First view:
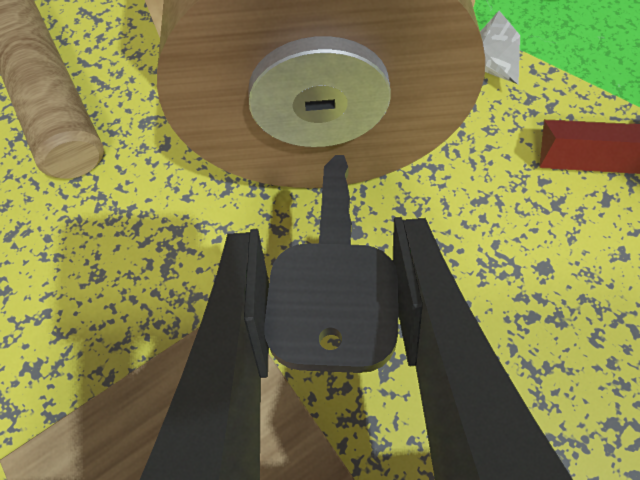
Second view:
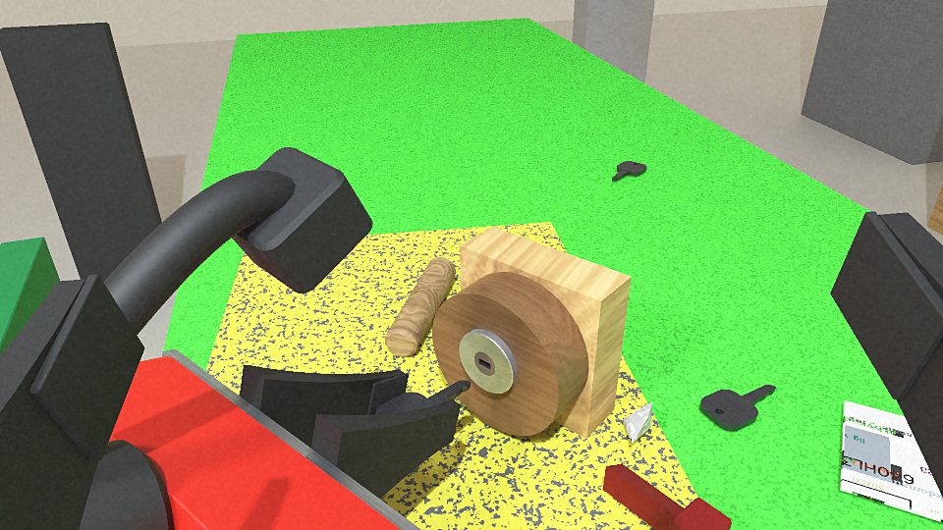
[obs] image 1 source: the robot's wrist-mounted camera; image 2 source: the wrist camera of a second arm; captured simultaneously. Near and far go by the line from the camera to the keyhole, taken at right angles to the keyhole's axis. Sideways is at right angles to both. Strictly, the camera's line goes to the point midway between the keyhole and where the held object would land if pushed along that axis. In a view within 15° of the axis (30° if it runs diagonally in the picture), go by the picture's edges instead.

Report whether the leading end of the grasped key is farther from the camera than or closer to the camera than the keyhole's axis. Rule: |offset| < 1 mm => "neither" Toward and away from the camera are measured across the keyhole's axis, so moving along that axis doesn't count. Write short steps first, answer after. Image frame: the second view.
The second view: tip at (469,383), keyhole at (484,363)
The first view: tip at (339,159), keyhole at (320,105)
Let g be the gap along the axis, d the offset away from the second view's camera, and s the offset downward in the second view
s ≈ 2.6 mm
In the second view it looks 10.7 mm out along the axis: 0.79 g + 0.61 d = 10.7
In the first view it looks 3.1 mm across the axis (right is positive): -0.62 d + 0.78 s = 3.1
Solving: g = 14.9 mm, d = -1.7 mm
So: Closer

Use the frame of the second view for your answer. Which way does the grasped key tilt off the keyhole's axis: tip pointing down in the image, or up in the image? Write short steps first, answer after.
Tip at (469,383)
20 mm back along its center line: (434,402)
If it were straight, that would be at (438,407)
The difference has a component of 6.3 px up in the image
At about 2.41 px/mm, that's 6.3 / 2.41 = 2.6 mm
Its tail end leans asin(2.6 / 20) = 7° that way, so its tip points down in the image
So: Down

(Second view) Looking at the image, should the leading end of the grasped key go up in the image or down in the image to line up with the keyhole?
Up
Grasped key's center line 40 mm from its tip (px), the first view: (330,341)
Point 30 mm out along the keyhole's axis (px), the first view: (330,223)
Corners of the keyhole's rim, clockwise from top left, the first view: (304,101), (335,98), (335,108), (305,110)
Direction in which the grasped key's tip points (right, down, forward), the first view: [0.06, -0.87, 0.50]
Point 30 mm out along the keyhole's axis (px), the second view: (440,398)
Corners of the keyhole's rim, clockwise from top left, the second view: (479,358), (490,364), (490,369), (479,363)
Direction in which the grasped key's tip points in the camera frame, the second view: [0.73, -0.30, 0.62]
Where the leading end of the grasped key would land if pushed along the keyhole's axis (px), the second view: (490,366)
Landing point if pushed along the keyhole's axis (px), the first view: (334,104)
